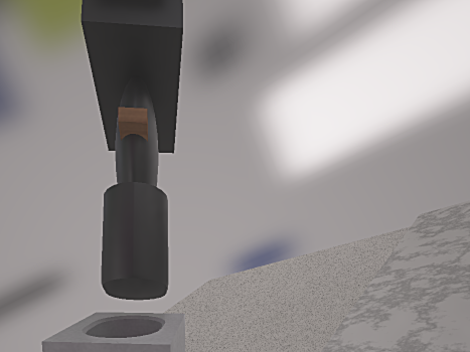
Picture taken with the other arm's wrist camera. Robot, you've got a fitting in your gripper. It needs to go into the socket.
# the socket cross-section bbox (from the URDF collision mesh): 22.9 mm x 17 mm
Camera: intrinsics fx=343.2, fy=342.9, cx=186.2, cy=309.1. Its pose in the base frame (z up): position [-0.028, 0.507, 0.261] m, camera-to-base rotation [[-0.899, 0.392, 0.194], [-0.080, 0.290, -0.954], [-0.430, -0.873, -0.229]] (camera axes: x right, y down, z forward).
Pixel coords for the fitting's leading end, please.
(135, 290)
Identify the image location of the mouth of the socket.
(125, 325)
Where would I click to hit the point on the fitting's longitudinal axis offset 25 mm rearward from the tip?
(136, 200)
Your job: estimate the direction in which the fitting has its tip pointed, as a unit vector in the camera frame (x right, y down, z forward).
[0.02, 0.98, -0.20]
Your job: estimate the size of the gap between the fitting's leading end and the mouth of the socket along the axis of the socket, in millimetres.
8.0
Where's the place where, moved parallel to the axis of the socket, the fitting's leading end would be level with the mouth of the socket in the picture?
(136, 321)
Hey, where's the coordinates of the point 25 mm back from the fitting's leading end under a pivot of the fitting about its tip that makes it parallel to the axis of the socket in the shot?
(133, 187)
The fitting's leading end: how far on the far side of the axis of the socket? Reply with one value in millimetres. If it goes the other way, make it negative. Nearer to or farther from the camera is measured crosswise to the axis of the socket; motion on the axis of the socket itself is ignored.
4.2
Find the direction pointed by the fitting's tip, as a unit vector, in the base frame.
[0.33, 0.48, -0.82]
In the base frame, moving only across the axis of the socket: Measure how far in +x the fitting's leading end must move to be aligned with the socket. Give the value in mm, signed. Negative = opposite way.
1.2
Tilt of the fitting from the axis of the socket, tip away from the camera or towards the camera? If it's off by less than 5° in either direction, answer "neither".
Towards
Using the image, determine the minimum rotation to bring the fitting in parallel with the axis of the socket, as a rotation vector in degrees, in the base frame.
[-20, -3, -10]
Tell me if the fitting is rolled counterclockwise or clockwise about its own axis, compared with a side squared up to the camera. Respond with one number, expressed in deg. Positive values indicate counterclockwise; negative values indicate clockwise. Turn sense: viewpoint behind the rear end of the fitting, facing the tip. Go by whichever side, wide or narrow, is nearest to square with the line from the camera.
-4
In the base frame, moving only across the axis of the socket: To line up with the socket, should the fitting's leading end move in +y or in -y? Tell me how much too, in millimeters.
4.7 mm +y
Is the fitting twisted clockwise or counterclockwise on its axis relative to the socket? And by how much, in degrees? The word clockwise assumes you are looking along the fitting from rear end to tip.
10° counterclockwise
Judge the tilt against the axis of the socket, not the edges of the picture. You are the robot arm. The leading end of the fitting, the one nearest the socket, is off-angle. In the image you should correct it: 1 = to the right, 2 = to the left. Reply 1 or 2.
1
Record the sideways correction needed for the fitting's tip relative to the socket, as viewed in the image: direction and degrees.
Right, 2°
